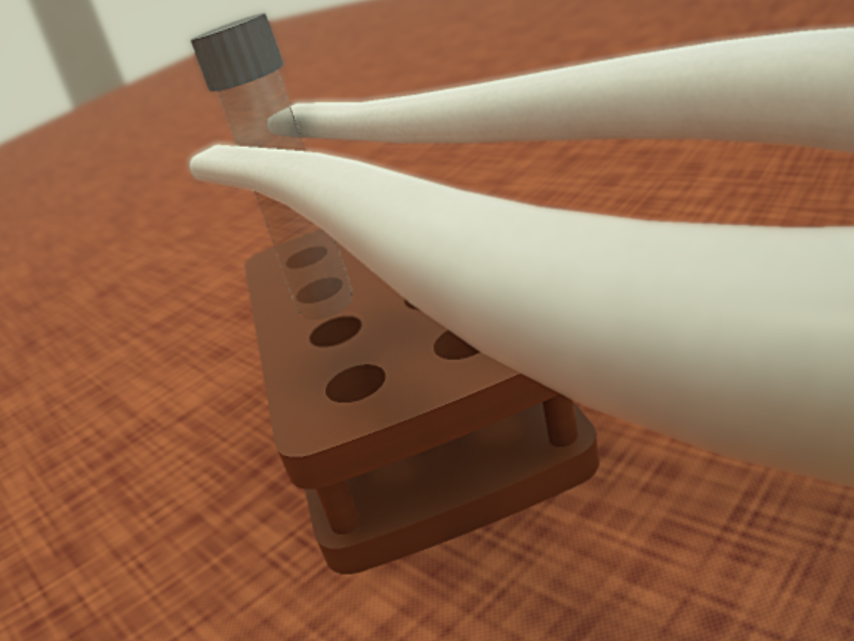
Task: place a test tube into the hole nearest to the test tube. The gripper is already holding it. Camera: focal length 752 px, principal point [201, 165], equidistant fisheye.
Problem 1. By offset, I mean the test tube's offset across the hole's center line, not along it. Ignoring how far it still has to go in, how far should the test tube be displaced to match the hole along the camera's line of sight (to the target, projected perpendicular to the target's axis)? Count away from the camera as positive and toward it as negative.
-6.0 mm
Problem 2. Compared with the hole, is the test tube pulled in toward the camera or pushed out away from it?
Pushed out
